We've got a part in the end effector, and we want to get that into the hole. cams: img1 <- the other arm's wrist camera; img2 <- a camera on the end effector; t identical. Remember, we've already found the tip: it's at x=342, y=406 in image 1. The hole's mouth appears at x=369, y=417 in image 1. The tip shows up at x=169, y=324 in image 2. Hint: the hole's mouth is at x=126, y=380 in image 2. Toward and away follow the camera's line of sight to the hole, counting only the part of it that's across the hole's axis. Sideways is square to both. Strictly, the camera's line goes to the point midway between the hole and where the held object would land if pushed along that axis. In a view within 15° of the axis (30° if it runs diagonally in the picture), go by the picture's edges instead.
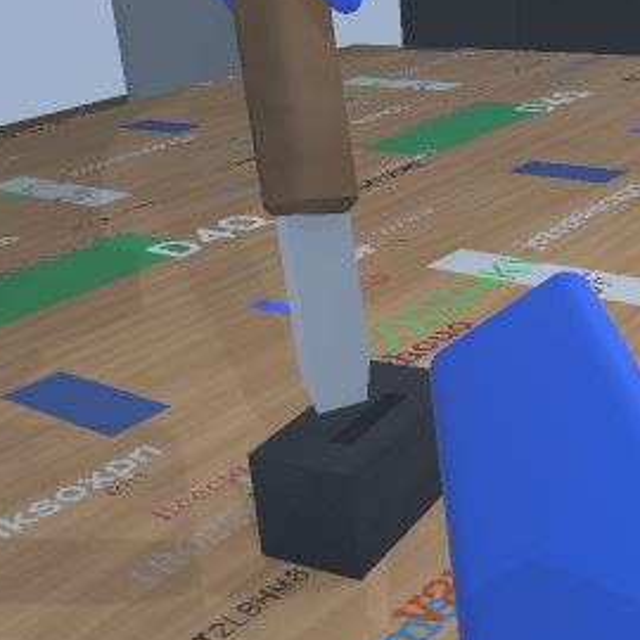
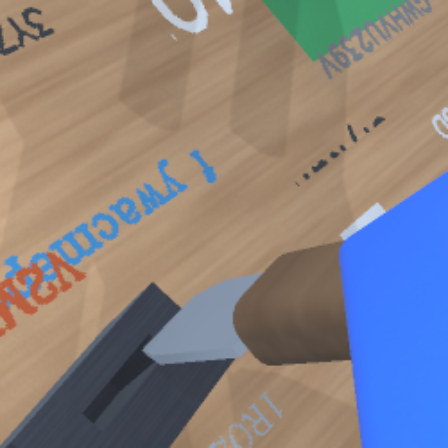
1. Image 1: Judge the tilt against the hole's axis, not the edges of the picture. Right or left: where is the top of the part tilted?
left
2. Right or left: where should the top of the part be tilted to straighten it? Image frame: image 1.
right
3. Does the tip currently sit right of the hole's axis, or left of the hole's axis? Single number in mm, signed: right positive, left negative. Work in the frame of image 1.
-4.4
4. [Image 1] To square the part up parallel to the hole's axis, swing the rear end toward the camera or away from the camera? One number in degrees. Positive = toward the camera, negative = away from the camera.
20
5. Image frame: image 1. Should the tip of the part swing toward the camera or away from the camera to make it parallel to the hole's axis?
away
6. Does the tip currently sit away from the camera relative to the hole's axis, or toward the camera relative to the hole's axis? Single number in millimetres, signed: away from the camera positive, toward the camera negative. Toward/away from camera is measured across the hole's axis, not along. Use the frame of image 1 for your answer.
-8.8
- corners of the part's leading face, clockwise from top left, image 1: x=317, y=413, x=362, y=400, x=366, y=400, x=322, y=413
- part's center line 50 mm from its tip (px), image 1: x=297, y=111
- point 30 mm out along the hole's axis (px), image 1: x=355, y=259
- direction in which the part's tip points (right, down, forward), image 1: [0.15, 0.98, 0.10]
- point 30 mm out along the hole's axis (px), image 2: x=212, y=306
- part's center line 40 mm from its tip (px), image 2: x=302, y=305
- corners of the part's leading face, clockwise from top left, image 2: x=193, y=296, x=196, y=300, x=145, y=354, x=141, y=350
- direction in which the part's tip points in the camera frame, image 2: [-0.56, 0.10, 0.82]
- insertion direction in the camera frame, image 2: [-0.54, 0.44, 0.72]
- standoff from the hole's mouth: 6.9 mm
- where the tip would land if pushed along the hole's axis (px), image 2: x=151, y=341
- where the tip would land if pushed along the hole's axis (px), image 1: x=346, y=442
